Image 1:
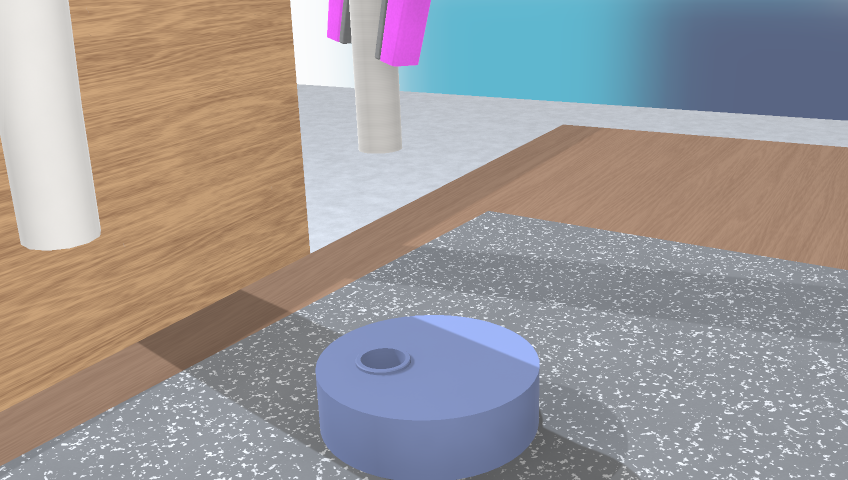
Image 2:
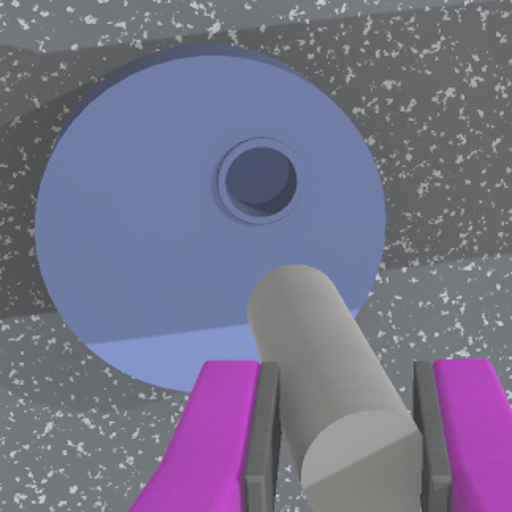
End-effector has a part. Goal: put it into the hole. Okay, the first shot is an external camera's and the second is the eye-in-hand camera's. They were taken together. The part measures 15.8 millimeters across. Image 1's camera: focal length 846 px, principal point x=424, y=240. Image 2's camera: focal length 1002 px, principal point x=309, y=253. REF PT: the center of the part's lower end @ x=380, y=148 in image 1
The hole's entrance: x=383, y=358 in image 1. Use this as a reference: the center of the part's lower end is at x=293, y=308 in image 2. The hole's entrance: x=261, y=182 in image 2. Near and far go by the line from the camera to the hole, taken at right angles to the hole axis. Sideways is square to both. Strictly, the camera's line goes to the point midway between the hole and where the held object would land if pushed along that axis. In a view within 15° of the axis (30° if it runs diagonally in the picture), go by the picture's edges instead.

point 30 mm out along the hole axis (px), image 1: x=379, y=289
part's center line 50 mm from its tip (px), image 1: x=372, y=5
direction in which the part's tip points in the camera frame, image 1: [0.04, 0.95, 0.32]
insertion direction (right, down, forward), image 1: [0.03, 0.94, 0.33]
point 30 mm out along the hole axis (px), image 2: x=277, y=215
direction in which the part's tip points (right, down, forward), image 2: [-0.18, -0.31, 0.93]
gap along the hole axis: 86 mm
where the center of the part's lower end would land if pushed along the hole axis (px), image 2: x=242, y=183
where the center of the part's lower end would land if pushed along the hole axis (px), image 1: x=390, y=362

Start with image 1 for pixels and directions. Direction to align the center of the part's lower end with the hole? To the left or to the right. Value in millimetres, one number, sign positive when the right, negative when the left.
-3

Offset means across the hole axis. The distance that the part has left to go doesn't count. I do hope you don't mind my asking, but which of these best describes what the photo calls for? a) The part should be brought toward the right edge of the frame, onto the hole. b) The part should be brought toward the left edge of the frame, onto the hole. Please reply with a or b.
b
